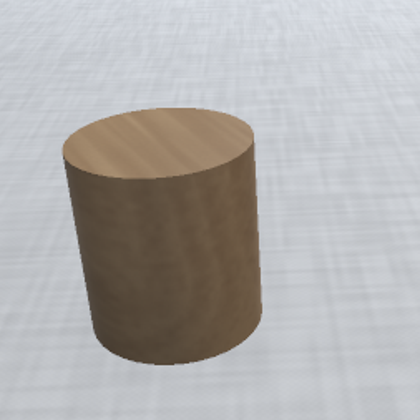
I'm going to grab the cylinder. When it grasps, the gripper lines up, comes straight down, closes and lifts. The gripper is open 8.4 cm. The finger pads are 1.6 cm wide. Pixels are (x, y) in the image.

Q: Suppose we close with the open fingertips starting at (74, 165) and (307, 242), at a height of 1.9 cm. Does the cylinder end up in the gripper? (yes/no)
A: no
